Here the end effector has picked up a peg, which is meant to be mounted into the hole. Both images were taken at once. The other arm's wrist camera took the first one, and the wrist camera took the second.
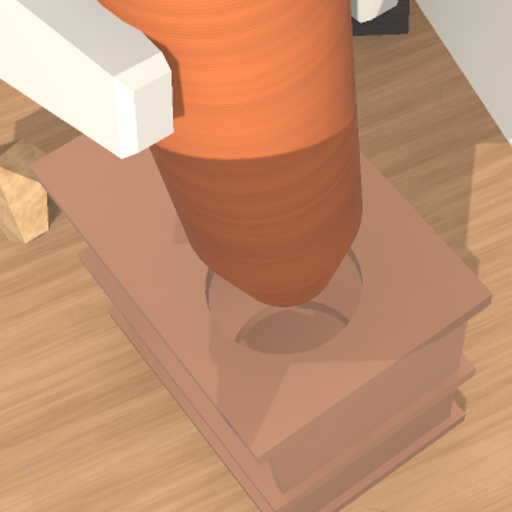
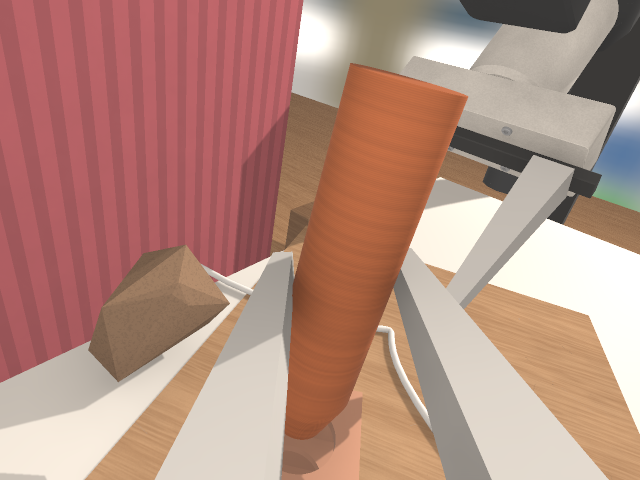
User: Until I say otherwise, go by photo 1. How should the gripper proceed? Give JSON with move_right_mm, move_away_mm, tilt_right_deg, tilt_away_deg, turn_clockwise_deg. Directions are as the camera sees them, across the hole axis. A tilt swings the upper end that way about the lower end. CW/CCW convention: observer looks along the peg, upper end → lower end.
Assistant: {"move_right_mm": -1.0, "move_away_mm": 0.6, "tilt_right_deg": 2, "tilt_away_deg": 5, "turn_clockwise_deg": 0}
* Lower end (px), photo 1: [285, 260]
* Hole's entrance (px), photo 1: [283, 283]
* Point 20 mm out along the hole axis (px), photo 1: [272, 221]
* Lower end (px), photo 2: [299, 417]
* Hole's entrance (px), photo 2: [296, 434]
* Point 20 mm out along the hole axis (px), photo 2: [304, 399]
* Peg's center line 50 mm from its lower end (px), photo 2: [332, 313]
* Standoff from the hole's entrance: 8.7 mm
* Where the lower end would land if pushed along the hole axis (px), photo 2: [295, 431]
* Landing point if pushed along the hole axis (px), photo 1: [289, 285]
